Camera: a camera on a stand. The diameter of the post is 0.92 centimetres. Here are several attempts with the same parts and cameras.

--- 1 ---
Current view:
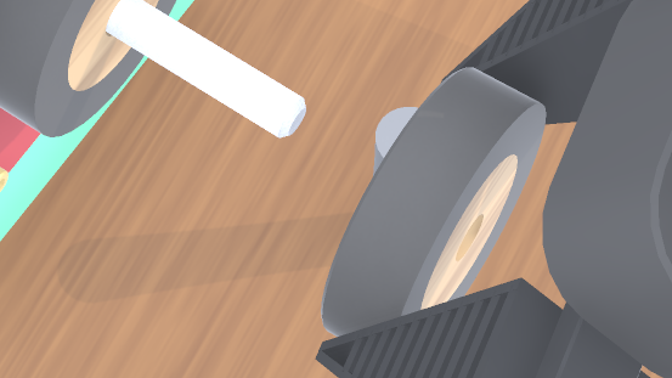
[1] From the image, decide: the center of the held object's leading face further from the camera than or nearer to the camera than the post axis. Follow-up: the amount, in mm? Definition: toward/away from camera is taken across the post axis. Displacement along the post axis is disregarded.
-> 1.5 mm nearer
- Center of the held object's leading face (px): (398, 198)
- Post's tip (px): (297, 121)
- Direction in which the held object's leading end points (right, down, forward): [-0.83, -0.47, 0.31]

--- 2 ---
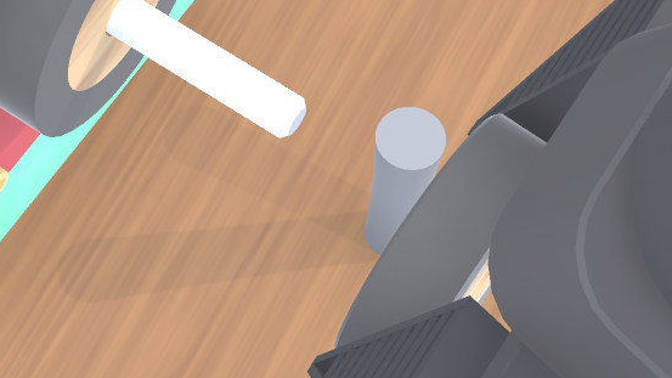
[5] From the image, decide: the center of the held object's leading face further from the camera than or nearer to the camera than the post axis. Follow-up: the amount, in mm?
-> 6.9 mm further
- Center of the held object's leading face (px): (416, 235)
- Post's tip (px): (297, 121)
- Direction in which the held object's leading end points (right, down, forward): [-0.80, -0.55, 0.23]

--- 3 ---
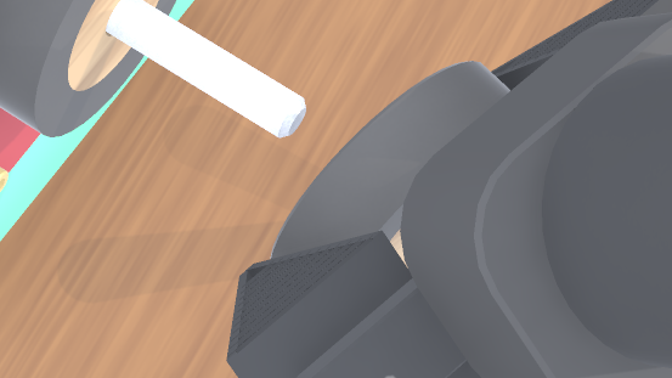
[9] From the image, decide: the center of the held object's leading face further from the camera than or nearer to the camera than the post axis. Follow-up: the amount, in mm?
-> 0.6 mm further
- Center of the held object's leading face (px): (377, 170)
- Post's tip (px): (297, 121)
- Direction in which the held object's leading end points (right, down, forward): [-0.66, -0.67, 0.33]

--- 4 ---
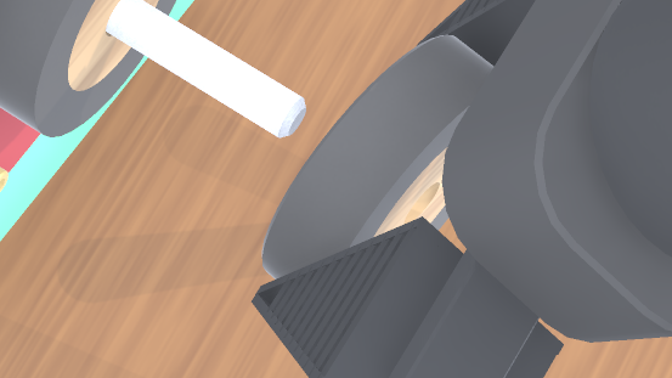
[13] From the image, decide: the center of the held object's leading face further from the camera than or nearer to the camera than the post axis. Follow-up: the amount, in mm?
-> 4.5 mm nearer
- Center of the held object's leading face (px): (359, 153)
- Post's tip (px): (297, 121)
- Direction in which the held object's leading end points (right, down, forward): [-0.73, -0.61, 0.31]

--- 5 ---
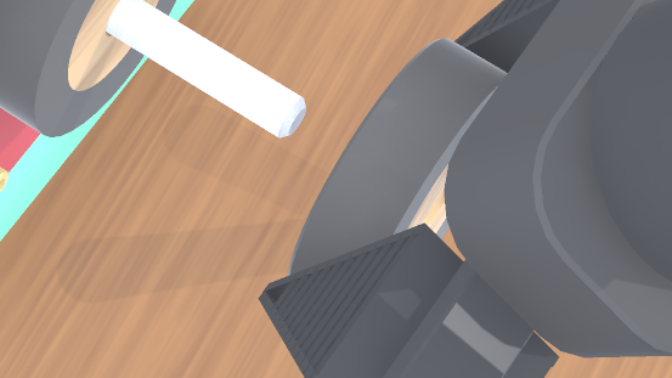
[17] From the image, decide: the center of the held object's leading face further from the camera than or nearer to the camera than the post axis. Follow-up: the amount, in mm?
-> 0.0 mm
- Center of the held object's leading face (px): (368, 165)
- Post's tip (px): (297, 121)
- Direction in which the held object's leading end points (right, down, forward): [-0.82, -0.51, 0.26]

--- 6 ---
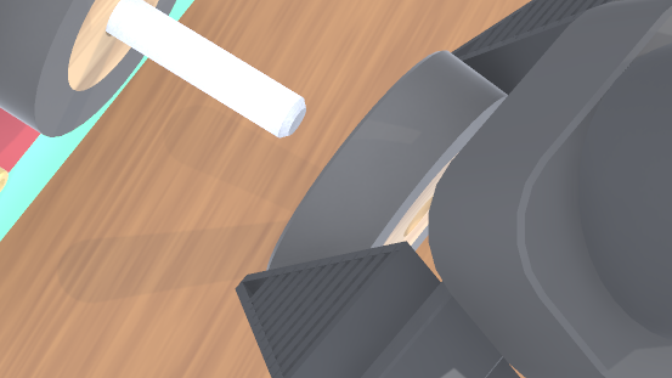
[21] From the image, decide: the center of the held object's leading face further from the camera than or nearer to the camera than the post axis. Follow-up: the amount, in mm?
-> 3.5 mm further
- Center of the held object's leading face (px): (356, 167)
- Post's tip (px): (297, 121)
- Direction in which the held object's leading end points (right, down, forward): [-0.77, -0.60, 0.23]
